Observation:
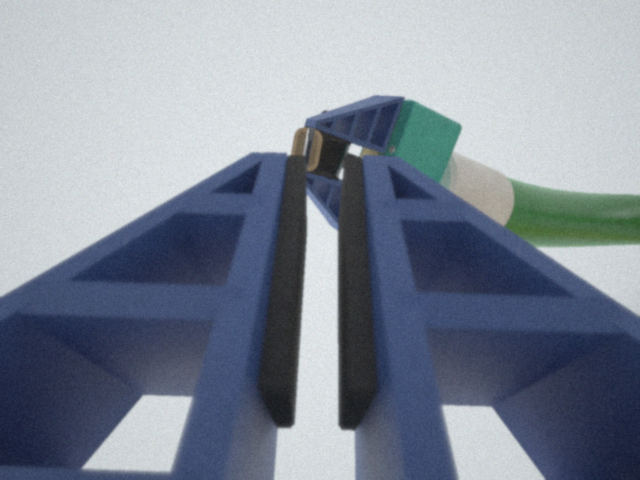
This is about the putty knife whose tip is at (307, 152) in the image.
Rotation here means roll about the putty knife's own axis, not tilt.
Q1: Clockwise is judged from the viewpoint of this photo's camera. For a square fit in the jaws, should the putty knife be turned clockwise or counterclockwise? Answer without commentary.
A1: Clockwise
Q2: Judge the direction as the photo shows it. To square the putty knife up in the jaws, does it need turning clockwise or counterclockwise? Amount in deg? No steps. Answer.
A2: Clockwise, 7°
